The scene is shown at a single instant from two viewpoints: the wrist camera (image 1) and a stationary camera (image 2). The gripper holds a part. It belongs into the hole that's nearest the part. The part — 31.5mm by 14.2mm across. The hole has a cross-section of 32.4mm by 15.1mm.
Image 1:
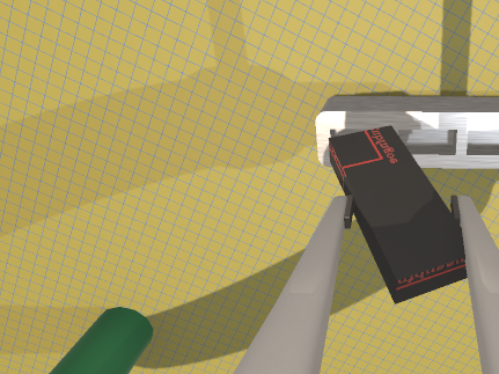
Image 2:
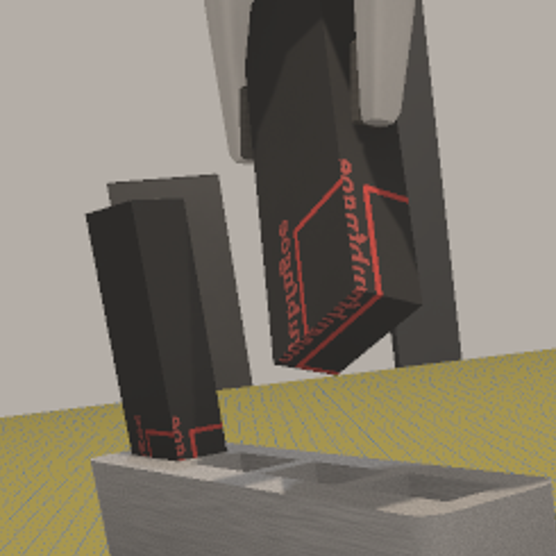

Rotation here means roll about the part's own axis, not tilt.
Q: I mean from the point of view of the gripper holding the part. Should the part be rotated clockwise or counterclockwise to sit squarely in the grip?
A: counterclockwise
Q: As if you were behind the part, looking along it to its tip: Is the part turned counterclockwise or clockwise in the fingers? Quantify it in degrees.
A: clockwise, 3.9 degrees
